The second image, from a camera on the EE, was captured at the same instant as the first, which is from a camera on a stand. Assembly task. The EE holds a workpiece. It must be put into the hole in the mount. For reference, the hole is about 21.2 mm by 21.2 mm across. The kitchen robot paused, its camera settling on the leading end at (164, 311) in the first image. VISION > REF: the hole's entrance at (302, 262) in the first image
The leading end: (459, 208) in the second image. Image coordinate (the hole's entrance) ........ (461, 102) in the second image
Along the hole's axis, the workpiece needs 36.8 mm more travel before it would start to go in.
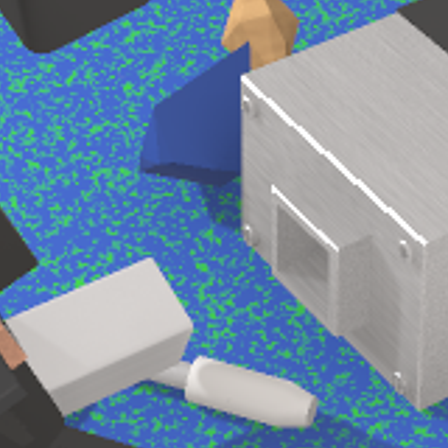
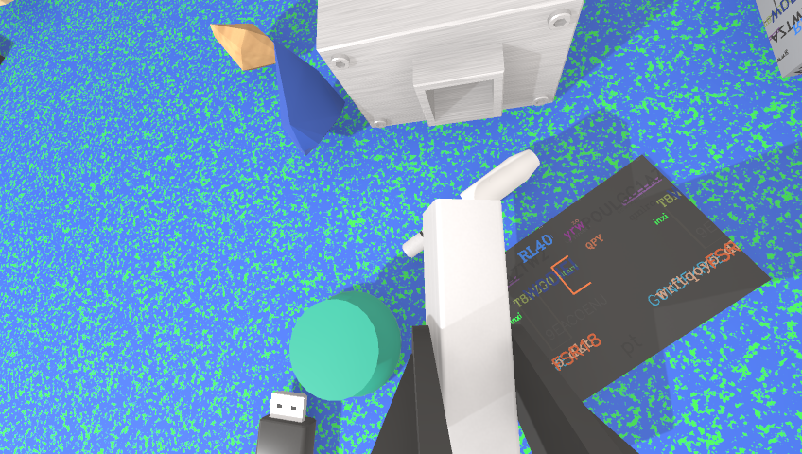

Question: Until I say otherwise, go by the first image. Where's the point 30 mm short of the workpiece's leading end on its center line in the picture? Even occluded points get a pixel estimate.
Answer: (49, 361)

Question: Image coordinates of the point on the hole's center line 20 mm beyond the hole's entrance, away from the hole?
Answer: (231, 294)

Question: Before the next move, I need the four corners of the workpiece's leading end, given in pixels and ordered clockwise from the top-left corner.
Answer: (150, 254), (194, 326), (177, 366), (135, 296)

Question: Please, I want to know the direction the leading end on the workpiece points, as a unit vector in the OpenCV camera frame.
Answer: [0.83, -0.33, 0.46]

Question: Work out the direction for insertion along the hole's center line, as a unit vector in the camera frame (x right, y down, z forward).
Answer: [0.83, -0.33, 0.46]

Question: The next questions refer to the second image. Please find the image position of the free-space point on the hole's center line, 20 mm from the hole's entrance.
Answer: (464, 158)

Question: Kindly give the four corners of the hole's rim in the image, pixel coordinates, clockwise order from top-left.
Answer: (424, 90), (493, 79), (493, 113), (435, 122)

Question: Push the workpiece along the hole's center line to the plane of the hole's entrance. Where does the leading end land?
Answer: (453, 101)

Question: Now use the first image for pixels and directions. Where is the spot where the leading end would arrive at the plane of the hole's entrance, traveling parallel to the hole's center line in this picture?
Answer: (297, 251)

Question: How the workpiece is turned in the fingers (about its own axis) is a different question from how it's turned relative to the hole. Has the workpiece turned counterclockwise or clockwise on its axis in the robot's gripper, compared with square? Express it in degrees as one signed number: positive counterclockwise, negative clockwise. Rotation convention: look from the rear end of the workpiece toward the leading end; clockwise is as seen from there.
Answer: -8

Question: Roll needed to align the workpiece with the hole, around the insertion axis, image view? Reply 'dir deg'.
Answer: ccw 23

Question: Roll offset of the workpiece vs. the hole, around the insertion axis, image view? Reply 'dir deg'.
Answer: cw 23

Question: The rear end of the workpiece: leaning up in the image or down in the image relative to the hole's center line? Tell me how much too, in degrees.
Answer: 0 degrees

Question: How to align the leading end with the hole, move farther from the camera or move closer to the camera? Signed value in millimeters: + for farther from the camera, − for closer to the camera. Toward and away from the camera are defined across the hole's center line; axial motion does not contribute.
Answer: -0.6

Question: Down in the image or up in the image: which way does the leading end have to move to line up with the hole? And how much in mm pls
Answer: Down, 2.8 mm
